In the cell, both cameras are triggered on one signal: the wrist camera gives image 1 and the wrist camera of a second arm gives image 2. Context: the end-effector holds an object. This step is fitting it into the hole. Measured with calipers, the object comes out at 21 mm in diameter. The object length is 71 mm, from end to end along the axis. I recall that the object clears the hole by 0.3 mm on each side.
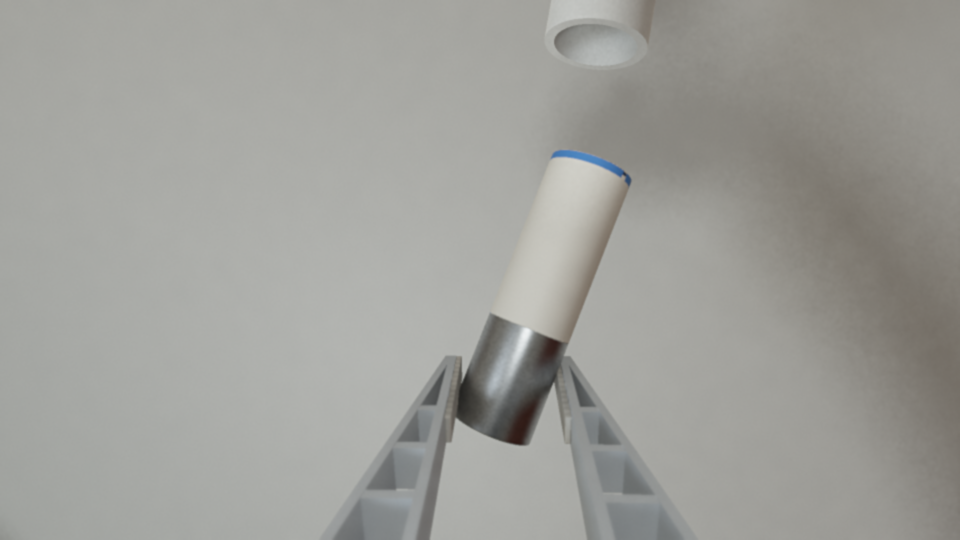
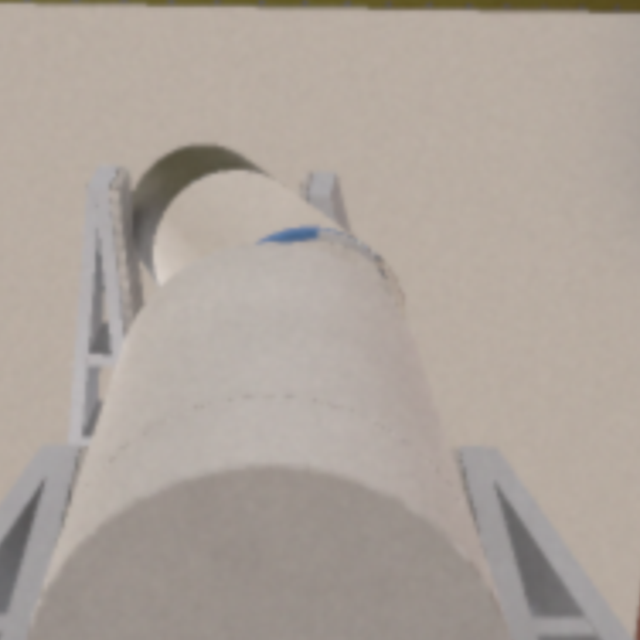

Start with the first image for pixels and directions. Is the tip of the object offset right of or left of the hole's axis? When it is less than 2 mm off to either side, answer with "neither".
right
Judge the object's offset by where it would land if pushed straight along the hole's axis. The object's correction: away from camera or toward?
Away from the camera.
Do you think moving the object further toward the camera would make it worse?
Yes
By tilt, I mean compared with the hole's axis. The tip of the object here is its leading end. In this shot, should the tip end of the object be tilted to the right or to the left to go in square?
It should be tilted to the left.
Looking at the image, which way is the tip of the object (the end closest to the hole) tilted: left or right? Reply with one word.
right
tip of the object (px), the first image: [591, 167]
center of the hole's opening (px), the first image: [594, 46]
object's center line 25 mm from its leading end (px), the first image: [555, 258]
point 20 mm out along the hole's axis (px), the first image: [582, 120]
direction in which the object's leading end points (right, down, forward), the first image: [0.37, -0.93, 0.05]
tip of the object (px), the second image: [310, 330]
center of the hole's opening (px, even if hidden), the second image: [269, 394]
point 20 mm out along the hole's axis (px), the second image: [270, 338]
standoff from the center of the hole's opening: 32 mm
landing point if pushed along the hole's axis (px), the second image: [318, 418]
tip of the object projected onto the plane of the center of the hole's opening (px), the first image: [612, 44]
